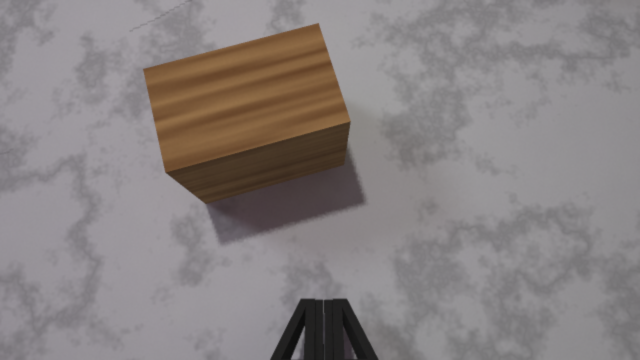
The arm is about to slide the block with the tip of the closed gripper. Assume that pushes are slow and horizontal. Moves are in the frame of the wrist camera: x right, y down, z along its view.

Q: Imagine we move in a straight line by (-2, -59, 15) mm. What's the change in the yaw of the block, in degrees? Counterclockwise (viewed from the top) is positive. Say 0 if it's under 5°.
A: 32
